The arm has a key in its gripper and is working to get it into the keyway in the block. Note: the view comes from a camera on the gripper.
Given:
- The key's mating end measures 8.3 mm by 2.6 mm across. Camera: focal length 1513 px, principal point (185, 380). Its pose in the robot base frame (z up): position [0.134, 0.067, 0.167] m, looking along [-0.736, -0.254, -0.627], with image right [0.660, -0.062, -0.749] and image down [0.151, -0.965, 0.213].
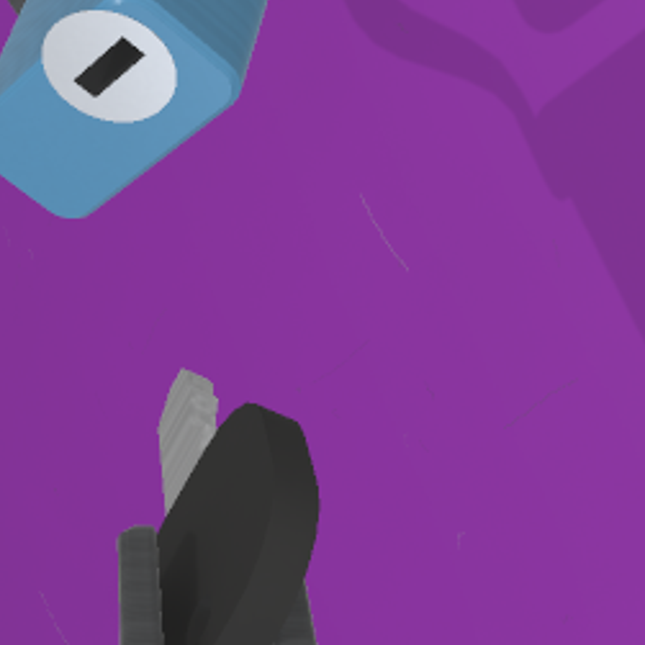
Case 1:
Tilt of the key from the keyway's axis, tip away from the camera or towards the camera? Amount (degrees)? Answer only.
28° away
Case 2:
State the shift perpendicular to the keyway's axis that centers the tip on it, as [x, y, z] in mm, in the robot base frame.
[-5.7, 12.6, 13.3]
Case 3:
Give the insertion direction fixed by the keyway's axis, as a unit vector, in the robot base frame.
[-0.43, 0.56, -0.71]
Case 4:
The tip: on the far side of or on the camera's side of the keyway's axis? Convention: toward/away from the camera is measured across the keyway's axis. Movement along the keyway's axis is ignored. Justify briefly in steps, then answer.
Tip at (188, 383), keyway at (108, 67)
Gap along the axis ≈ 29.7 mm
Pushed straight in, it lands at (246, 176)
Its miss has a component of 58.0 px away from the camera
Scale that way ≈ 7.08 px/mm
Offset = 58.0 / 7.08 = 8.2 mm
Answer: Far side
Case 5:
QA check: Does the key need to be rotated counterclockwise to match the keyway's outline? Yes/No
No
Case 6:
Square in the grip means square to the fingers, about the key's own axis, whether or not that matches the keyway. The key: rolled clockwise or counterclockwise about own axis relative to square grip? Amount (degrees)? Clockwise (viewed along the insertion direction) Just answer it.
27° clockwise
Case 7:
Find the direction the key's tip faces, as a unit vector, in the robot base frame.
[-0.76, 0.20, -0.61]
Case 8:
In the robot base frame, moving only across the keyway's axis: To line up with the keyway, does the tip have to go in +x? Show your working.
Move right ≈ -17.4 mm, along [0.63, -0.38, -0.68]
Move away from the camera ≈ -8.2 mm, along [-0.65, -0.74, -0.19]
x: -17.4 × 0.63 + -8.2 × -0.65 = -5.6 mm
Answer: No
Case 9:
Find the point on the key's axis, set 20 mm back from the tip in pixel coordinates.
(202, 489)
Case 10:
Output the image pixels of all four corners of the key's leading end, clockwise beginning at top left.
(181, 367), (206, 378), (194, 399), (170, 389)
